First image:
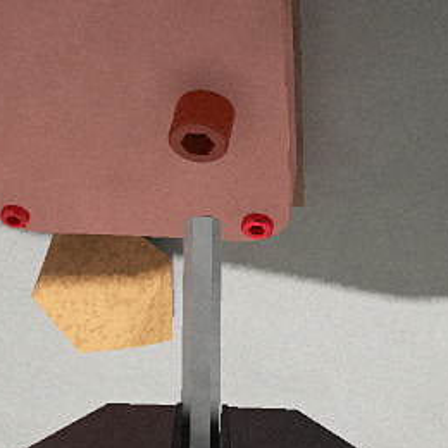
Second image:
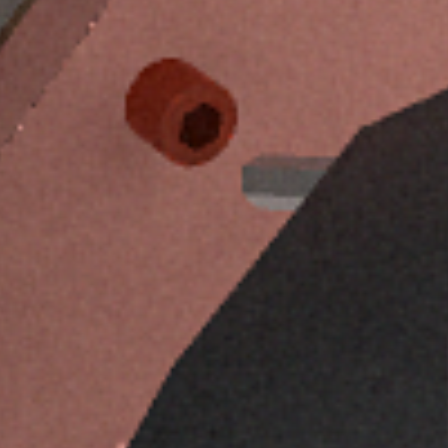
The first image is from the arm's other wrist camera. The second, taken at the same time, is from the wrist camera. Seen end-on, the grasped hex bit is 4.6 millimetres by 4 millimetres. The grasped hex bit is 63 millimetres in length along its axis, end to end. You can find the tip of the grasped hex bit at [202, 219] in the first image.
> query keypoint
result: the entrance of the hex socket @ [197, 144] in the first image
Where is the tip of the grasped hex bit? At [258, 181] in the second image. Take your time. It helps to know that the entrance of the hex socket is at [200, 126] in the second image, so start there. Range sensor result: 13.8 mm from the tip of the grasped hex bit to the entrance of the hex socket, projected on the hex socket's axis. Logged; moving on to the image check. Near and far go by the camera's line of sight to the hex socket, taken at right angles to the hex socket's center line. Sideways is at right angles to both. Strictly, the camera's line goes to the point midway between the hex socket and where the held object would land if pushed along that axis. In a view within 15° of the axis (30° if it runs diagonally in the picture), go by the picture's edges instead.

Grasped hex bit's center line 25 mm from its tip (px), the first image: [200, 421]
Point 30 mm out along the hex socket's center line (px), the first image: [154, 332]
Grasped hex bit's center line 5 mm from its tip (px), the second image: [297, 183]
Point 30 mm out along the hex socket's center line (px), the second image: [401, 269]
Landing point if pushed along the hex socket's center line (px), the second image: [173, 118]
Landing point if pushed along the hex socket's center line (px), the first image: [219, 141]
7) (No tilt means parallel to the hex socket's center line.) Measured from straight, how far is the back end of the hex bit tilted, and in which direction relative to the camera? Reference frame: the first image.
18.6°, away from the camera
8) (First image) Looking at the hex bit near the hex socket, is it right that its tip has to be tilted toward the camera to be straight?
No
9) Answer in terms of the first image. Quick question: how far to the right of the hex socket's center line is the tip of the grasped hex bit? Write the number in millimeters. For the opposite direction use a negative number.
2.8
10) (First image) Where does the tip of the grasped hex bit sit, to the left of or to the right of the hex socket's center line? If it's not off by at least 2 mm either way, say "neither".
Right
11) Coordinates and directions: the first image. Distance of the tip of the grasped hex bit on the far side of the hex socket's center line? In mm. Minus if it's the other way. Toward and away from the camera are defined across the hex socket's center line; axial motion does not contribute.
-1.5
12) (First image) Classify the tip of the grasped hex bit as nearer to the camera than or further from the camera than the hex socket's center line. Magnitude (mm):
Nearer, 1.5 mm
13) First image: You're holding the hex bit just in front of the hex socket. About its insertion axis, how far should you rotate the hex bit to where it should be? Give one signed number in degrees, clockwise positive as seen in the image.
-7.4°
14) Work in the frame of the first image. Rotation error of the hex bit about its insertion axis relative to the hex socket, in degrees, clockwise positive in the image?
+7.4
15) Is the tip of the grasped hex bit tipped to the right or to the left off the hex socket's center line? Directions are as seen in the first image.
Left
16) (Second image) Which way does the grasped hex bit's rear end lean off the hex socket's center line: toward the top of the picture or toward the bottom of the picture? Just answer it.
Up
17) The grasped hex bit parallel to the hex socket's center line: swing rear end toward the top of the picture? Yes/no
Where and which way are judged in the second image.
No
